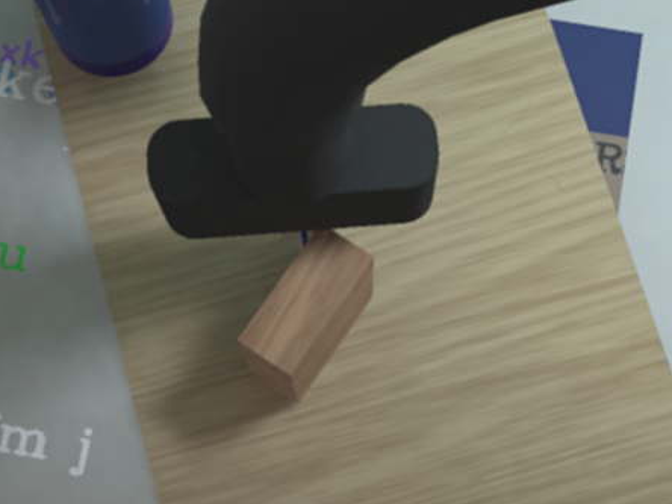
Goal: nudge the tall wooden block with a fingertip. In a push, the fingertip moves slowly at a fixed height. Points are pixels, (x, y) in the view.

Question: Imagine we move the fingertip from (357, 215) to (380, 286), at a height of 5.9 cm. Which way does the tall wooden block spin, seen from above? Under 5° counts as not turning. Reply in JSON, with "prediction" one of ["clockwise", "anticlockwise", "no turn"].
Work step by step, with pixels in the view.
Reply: In the view, it goes mostly down.
The center of mass is at (309, 317). Projected to the push's height, it's at (307, 304).
The push's line passes right of the center of mass.
Pushing down, right of the center of mass, turns it clockwise.
Answer: {"prediction": "clockwise"}
